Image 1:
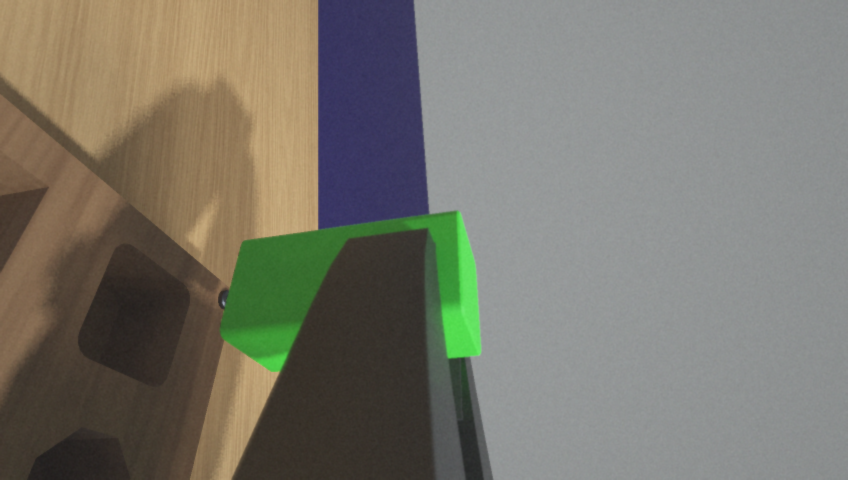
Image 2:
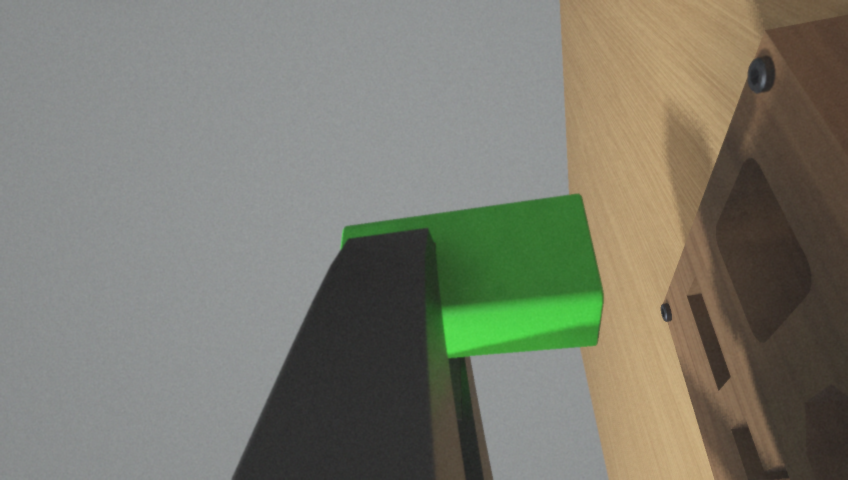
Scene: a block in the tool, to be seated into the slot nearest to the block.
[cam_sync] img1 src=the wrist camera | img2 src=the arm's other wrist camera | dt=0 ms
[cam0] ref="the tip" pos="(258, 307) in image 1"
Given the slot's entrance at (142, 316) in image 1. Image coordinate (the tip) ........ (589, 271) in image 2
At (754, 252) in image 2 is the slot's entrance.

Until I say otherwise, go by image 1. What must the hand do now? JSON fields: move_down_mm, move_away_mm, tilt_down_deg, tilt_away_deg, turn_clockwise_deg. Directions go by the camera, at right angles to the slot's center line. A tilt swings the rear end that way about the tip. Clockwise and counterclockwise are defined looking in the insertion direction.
{"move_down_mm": -1.0, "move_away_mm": -0.5, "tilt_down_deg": 0, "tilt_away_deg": 0, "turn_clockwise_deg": 0}
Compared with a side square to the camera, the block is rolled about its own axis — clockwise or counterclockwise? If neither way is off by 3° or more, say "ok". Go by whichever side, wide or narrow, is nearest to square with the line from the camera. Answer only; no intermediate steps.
Clockwise
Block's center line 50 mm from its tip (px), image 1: (449, 286)
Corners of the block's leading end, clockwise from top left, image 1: (242, 238), (288, 286), (273, 372), (217, 334)
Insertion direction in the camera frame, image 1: [-0.97, 0.13, 0.19]
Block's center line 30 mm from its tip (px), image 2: (457, 285)
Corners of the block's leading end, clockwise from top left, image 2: (580, 190), (604, 296), (597, 346), (578, 252)
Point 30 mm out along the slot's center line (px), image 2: (607, 268)
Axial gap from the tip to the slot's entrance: 34.1 mm
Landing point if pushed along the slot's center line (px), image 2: (757, 252)
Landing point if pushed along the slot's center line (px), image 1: (144, 319)
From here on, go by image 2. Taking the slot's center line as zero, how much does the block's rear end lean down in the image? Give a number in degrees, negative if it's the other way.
0
